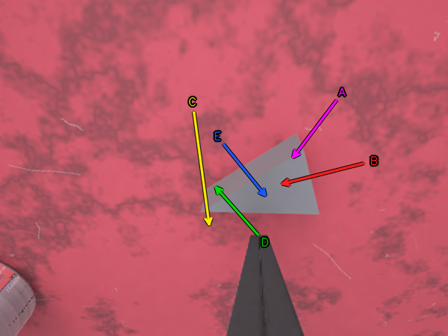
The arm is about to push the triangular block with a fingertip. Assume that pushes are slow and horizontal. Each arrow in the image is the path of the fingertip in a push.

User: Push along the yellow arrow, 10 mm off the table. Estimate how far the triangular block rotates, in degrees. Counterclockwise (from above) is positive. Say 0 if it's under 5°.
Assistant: 24

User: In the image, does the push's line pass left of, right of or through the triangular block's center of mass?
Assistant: Left of it

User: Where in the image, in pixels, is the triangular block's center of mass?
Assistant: (272, 182)

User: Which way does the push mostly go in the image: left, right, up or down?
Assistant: down

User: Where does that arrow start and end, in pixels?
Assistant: From (194, 112) to (209, 224)
